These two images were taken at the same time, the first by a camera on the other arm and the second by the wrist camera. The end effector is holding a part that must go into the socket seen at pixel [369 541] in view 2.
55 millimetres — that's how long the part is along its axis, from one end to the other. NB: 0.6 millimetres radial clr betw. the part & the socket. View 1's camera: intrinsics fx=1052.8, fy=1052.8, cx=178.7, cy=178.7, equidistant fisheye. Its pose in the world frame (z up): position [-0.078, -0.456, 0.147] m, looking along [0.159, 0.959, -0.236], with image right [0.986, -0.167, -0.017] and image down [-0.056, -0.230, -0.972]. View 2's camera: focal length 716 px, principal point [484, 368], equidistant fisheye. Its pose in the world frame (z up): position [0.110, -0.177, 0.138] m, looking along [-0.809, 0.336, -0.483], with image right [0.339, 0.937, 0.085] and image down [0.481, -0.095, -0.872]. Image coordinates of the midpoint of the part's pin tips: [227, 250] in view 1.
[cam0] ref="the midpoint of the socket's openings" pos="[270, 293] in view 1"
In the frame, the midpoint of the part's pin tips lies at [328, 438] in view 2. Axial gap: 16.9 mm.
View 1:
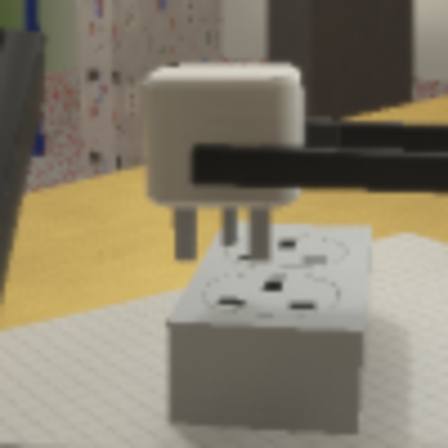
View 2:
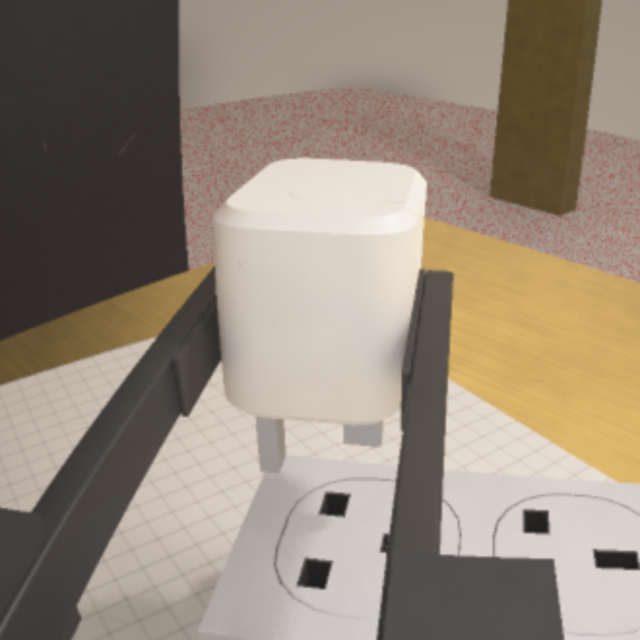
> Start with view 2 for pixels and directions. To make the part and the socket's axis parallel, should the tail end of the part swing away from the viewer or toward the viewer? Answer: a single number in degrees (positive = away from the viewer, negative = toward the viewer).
-0.9
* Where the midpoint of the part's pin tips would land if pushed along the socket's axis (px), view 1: [227, 303]
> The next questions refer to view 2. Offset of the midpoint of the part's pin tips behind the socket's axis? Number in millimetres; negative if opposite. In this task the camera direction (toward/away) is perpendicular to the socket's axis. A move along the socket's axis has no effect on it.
14
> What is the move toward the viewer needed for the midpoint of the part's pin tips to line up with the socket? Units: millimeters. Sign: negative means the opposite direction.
14
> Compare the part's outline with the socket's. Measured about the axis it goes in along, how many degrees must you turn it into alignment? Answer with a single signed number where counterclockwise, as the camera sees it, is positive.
-2.3 degrees
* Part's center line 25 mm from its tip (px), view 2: [327, 331]
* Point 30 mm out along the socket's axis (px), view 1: [271, 201]
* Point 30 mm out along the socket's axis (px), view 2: [368, 423]
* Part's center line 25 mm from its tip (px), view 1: [225, 170]
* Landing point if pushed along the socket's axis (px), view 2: [331, 500]
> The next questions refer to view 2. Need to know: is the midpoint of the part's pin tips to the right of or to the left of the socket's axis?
Left
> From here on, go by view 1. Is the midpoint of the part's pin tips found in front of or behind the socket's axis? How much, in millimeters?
9 mm in front
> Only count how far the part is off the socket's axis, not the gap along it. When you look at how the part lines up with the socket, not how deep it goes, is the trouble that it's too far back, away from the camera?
No
